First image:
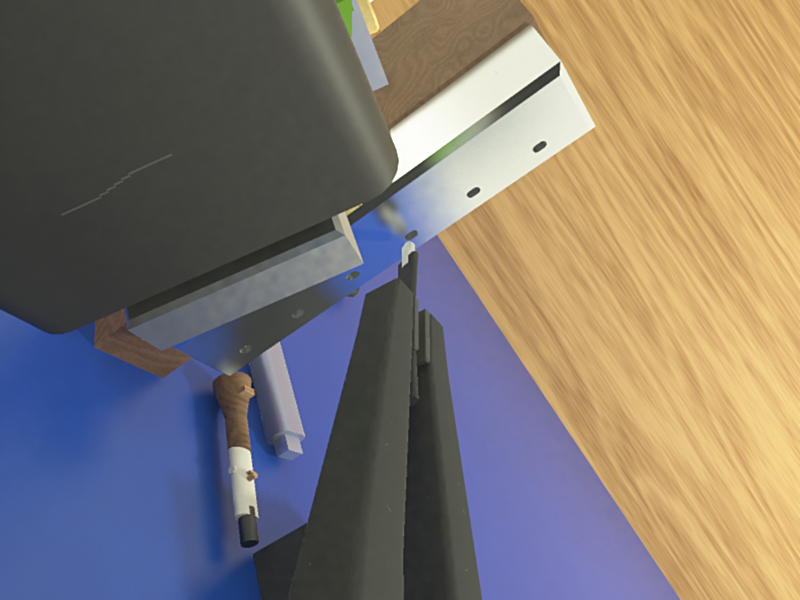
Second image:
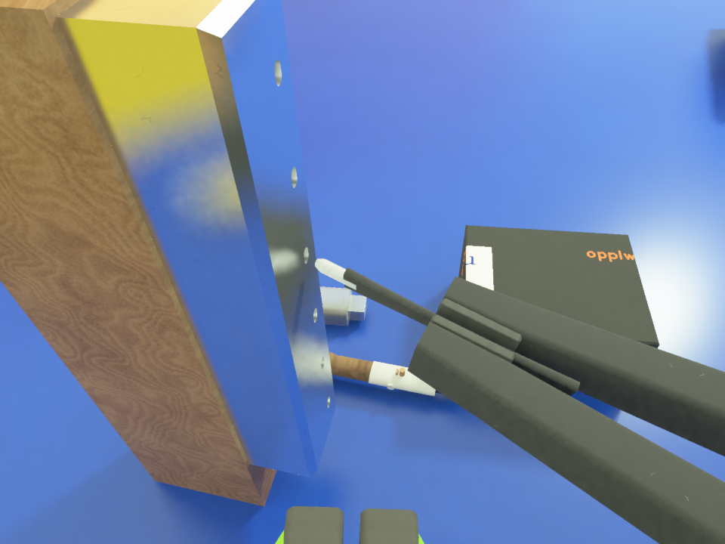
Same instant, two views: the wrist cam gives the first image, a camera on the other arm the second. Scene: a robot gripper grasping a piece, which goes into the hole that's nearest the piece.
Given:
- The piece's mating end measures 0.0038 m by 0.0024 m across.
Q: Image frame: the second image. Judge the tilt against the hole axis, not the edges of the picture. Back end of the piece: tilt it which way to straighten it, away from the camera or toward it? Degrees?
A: Away from the camera, 3°

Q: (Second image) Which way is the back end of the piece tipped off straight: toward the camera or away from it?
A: The back end is tipped toward the camera.

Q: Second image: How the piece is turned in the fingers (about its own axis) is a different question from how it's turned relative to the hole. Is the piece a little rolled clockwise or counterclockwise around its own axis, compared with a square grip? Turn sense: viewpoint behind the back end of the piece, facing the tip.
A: counterclockwise

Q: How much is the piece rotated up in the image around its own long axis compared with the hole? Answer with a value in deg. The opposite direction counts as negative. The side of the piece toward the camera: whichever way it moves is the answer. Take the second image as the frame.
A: -17

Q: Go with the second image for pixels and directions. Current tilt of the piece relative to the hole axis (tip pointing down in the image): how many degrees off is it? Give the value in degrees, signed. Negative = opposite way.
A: -17

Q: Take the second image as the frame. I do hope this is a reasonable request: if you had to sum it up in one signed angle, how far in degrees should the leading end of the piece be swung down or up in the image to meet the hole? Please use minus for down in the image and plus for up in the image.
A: -17°
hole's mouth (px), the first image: [411, 235]
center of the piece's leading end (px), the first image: [408, 243]
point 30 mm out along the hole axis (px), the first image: [444, 316]
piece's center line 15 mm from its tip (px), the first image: [407, 279]
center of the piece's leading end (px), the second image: [316, 262]
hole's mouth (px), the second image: [306, 255]
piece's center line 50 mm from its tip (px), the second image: [540, 374]
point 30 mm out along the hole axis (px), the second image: [449, 276]
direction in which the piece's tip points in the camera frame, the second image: [-0.88, -0.43, 0.22]
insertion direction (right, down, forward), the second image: [-0.97, -0.14, 0.17]
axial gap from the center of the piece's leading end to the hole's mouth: 2.2 mm
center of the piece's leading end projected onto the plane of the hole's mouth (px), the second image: [306, 261]
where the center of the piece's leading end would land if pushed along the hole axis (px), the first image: [406, 238]

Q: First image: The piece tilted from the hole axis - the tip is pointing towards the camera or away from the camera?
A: away

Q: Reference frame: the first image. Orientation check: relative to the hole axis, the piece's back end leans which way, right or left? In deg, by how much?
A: left, 13°

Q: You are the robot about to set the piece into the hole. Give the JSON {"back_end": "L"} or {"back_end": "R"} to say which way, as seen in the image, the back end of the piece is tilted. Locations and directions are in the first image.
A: {"back_end": "L"}
